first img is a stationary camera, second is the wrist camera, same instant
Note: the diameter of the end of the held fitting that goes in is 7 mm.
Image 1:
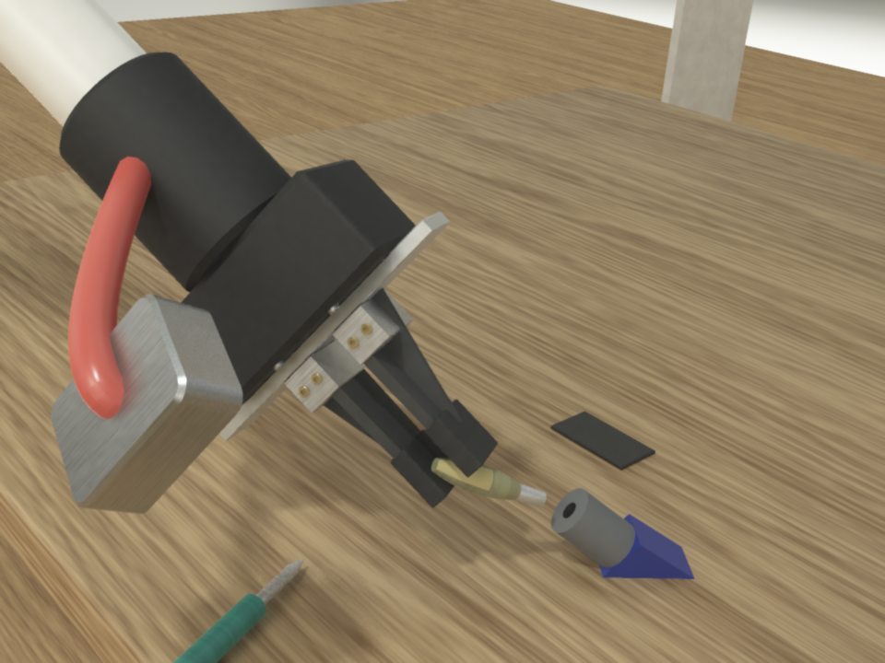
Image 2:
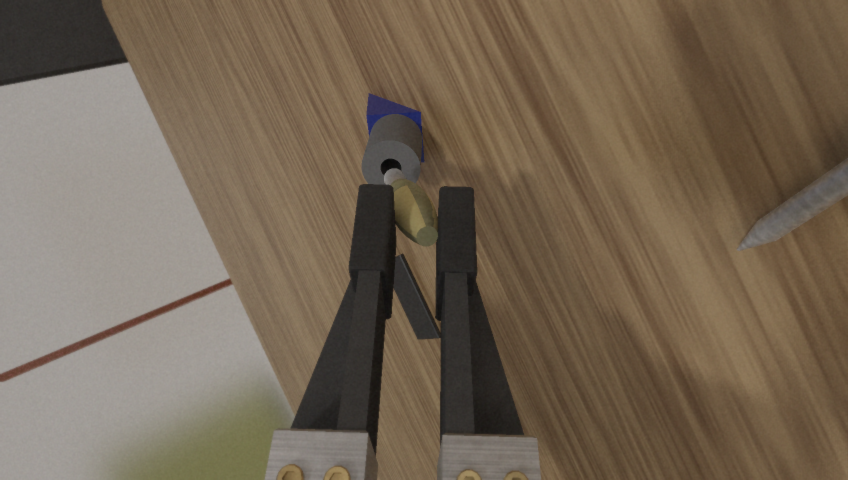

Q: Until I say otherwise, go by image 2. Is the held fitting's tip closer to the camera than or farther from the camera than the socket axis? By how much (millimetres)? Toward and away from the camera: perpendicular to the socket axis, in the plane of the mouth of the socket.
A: Closer, 3.3 mm
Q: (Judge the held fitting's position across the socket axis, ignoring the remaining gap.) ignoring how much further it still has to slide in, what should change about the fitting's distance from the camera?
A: make it farther
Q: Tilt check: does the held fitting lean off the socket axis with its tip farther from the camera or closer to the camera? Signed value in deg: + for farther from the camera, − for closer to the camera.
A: 11
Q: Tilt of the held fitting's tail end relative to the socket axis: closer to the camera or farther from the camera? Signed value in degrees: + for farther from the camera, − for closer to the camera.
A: -11
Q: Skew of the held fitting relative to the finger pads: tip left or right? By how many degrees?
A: Left, 13°
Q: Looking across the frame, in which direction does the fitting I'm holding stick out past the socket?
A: To the right.
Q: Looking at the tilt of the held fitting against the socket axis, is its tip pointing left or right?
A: Left
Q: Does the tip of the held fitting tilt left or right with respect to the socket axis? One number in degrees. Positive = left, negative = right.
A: 12
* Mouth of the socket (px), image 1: x=569, y=510
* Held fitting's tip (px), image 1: x=541, y=499
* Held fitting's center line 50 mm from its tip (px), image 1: x=435, y=465
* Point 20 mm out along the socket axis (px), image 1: x=535, y=484
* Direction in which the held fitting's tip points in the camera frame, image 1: [0.87, 0.33, 0.37]
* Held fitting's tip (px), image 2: x=393, y=178
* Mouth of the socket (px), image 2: x=391, y=168
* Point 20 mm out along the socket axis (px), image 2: x=386, y=193
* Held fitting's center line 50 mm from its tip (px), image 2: x=426, y=235
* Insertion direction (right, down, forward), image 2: [0.02, -0.54, 0.84]
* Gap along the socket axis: 14.3 mm
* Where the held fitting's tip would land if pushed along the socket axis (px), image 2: x=396, y=160
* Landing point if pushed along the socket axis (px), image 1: x=566, y=517
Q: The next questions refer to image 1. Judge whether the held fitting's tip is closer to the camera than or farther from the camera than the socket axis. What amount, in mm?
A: Closer, 1.7 mm
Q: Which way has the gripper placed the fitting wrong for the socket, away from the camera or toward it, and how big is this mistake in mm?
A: Toward the camera, 1.7 mm.
